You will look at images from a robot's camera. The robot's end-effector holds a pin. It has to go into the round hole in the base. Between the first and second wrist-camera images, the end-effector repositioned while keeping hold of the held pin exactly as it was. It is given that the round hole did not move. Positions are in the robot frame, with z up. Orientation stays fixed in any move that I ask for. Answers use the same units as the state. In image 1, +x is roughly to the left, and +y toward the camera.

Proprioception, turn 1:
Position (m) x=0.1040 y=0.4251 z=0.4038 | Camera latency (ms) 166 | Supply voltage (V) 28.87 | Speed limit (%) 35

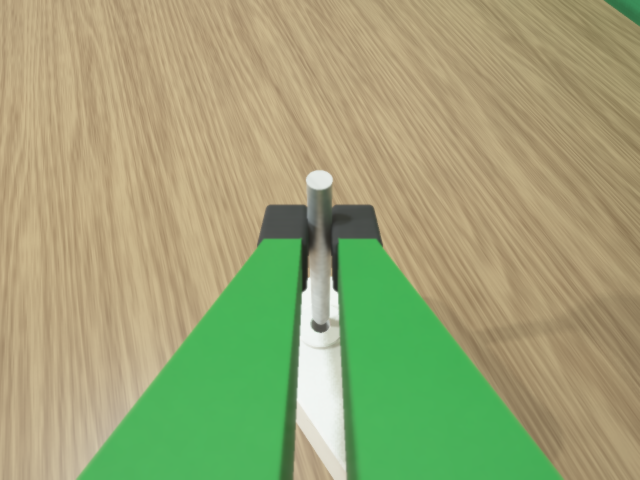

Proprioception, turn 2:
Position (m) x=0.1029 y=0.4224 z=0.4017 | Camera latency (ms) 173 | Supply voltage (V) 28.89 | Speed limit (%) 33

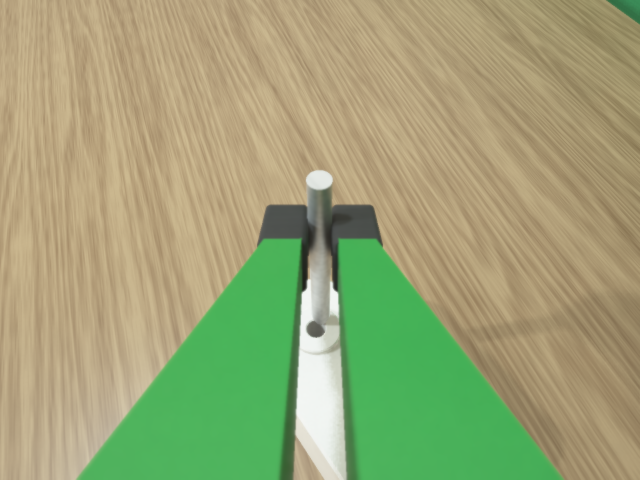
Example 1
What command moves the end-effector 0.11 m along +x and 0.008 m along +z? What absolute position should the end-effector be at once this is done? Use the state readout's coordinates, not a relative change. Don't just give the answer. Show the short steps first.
Now at x=0.1029 y=0.4224 z=0.4017
Move by x=0.1100 y=0.0000 z=0.0080
x: 0.1029 + 0.1100 = 0.2129
y: 0.4224 + 0.0000 = 0.4224
z: 0.4017 + 0.0080 = 0.4097
=> x=0.2129 y=0.4224 z=0.4097
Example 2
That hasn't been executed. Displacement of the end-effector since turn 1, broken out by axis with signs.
x=-0.0011 y=-0.0027 z=-0.0021
